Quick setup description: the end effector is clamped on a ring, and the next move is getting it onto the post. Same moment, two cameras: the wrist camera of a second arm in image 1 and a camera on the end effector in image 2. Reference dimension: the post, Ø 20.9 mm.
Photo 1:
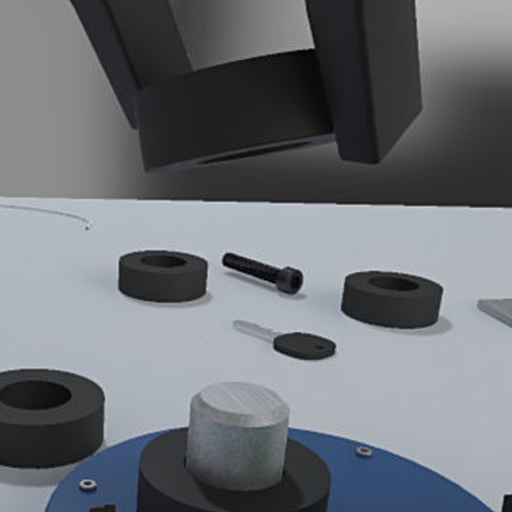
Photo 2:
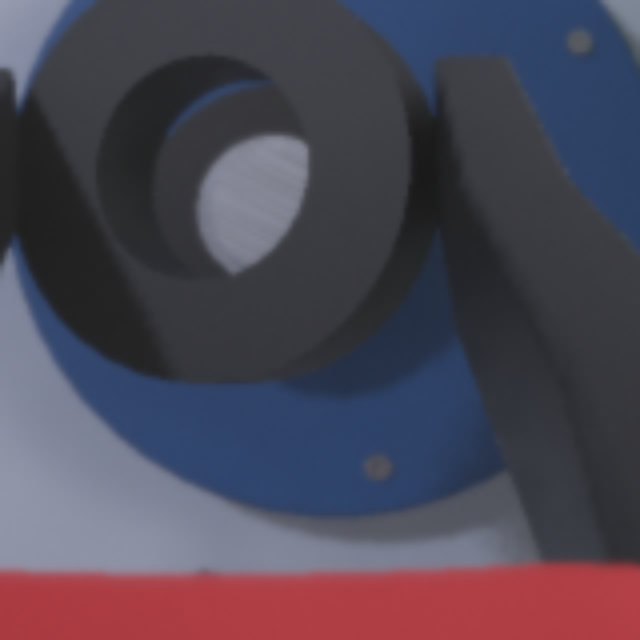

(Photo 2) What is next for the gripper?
Swing the ring's top 17° right, pivoting on its lower end. Move the ring 3 mm toward the top of the picture. Then push it straight on.
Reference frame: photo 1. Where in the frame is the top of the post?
(240, 397)
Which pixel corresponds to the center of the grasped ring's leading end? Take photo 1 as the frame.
(254, 153)
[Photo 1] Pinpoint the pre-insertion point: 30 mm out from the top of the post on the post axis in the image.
(254, 258)
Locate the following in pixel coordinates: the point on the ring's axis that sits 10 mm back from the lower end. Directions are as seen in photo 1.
(246, 98)
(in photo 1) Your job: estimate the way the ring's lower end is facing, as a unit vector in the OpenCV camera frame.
[0.17, 0.97, 0.17]
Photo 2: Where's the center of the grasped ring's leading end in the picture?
(249, 184)
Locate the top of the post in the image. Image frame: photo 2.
(272, 208)
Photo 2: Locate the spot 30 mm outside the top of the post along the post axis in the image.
(261, 180)
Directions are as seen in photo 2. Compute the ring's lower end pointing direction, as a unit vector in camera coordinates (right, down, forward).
[0.33, 0.26, 0.91]
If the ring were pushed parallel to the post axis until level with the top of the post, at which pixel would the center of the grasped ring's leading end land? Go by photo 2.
(270, 230)
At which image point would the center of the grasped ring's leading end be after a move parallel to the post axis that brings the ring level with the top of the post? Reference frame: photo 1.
(230, 400)
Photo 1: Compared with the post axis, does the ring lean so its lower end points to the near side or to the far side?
Near side
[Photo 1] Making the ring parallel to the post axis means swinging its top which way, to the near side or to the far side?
Near side
